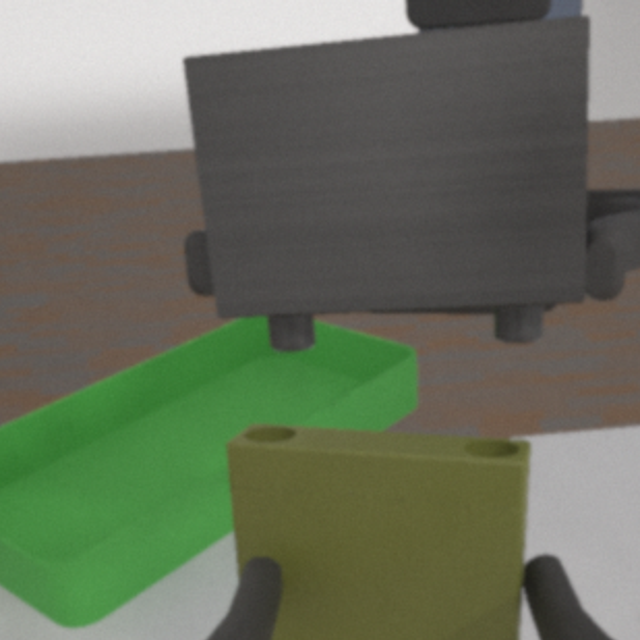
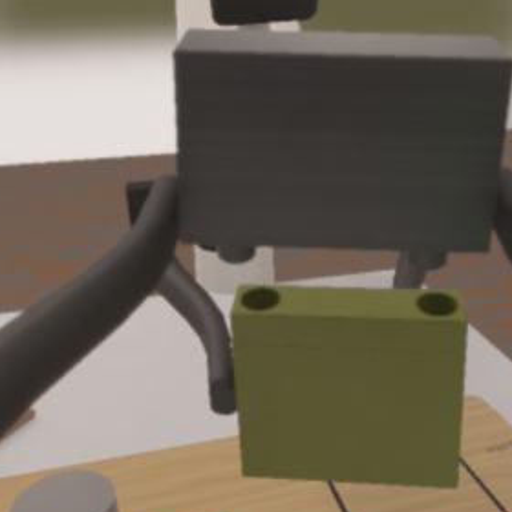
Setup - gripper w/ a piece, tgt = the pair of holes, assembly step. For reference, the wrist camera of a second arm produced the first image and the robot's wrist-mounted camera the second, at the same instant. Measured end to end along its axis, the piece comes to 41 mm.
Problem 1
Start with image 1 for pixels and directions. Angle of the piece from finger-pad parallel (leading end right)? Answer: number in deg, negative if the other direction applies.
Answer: 3

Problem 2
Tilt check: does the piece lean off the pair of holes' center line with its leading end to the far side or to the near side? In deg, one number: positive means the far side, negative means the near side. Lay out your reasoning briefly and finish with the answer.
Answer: If it were straight, the piece would be seen about 78° from end-on
It's seen about 79° from end-on
Its rear end leans 79 - 78 = 1° to the far side, so its leading end points to the near side
Answer: -1

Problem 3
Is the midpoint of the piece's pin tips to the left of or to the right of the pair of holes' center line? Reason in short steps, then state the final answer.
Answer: Leading end at [403, 344], pair of holes at [377, 441]
Gap along the axis ≈ 13.6 mm
Pushed straight in, it lands at [404, 429]
Its miss has a component of 26.4 px right
Scale that way ≈ 6.42 px/mm
Offset = 26.4 / 6.42 = 4.1 mm
Answer: right

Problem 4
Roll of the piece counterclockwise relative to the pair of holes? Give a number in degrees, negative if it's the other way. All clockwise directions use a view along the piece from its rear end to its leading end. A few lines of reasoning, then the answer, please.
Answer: Across its leading end, its midline runs from [272, 349] to [542, 339]
Matched to the pair of holes, that would run from [275, 347] to [542, 341]
So it's rolled about 5° counterclockwise
Answer: 5

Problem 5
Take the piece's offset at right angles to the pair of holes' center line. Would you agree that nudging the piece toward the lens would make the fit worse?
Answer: No

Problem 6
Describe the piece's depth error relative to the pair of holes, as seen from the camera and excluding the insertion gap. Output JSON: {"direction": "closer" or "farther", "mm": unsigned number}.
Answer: {"direction": "farther", "mm": 5.7}

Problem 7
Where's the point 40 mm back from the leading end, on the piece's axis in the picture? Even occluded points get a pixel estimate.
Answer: [386, 49]

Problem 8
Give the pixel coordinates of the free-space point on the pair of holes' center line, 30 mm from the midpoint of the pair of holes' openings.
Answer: [374, 235]

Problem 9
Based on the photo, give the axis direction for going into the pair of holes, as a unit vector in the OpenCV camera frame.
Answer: [0.01, 0.93, 0.37]

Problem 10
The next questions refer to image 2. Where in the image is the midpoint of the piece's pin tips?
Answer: [331, 258]

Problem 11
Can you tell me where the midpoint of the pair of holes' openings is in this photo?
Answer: [347, 301]

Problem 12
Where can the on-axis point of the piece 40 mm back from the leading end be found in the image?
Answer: [341, 46]

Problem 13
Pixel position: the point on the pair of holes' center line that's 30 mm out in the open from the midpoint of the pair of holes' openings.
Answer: [346, 162]

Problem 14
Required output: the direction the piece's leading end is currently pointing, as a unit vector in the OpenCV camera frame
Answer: [-0.02, 0.93, 0.37]

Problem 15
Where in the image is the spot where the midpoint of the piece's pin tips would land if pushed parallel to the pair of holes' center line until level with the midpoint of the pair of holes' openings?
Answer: [332, 320]
